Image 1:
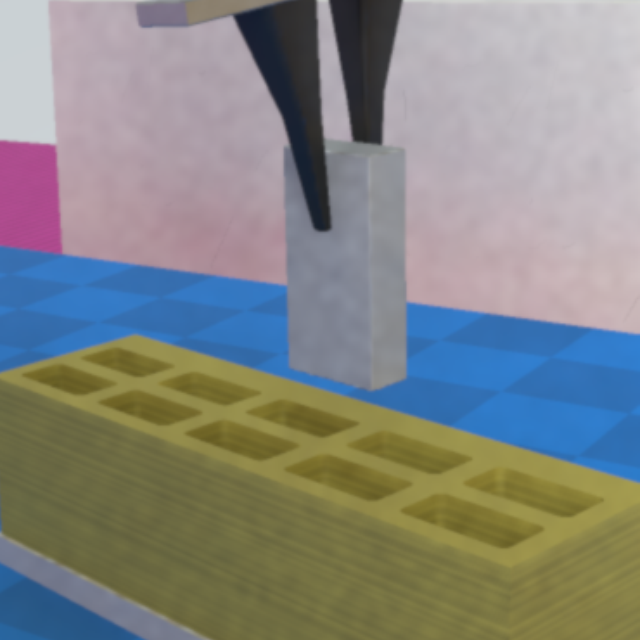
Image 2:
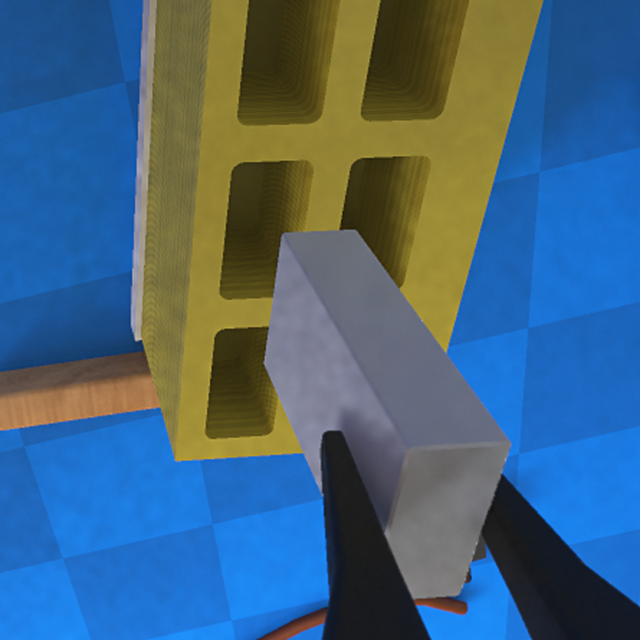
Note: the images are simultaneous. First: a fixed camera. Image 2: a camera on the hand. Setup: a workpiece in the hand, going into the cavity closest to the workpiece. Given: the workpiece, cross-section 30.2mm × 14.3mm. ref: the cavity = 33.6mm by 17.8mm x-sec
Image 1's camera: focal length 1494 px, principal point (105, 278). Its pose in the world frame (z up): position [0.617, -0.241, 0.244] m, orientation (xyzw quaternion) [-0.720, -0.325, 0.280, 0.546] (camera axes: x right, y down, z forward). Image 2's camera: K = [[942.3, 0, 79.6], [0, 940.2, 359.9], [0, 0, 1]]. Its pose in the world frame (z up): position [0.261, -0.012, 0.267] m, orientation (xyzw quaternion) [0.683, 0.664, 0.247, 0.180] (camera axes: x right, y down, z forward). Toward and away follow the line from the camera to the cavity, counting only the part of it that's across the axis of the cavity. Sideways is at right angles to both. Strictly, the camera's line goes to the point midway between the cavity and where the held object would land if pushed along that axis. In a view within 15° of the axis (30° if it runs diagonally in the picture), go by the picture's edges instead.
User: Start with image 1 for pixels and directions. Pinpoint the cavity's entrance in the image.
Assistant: (347, 476)
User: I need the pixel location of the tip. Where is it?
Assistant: (346, 373)
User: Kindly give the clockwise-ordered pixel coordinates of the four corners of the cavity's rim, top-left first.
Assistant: (280, 469), (324, 452), (416, 483), (372, 502)
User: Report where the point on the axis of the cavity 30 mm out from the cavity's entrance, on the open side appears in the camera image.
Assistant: (346, 372)
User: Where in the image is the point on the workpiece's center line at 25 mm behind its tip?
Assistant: (345, 284)
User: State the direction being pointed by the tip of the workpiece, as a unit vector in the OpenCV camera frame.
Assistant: [0.06, 0.97, 0.25]
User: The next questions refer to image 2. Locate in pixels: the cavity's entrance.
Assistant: (264, 233)
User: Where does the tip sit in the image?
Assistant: (308, 299)
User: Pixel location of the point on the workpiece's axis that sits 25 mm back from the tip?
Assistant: (350, 374)
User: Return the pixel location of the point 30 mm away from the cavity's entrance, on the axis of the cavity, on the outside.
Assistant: (304, 304)
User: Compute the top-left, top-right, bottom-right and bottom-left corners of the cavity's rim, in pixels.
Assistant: (232, 162), (315, 159), (294, 296), (218, 300)
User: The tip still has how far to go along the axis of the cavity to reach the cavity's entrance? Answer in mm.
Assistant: 29.3 mm
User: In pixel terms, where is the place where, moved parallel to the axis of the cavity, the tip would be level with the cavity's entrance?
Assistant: (268, 230)
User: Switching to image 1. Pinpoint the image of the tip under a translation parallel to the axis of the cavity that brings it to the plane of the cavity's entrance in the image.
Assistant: (347, 475)
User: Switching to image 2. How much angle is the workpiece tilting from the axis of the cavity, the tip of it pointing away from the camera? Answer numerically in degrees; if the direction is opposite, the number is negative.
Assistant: 0
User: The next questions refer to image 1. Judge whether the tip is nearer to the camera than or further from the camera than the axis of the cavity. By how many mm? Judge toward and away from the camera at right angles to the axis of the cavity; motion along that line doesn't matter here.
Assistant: 1.0 mm further
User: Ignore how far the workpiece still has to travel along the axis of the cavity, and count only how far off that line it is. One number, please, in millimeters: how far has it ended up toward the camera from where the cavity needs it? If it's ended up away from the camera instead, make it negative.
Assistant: -1.0 mm
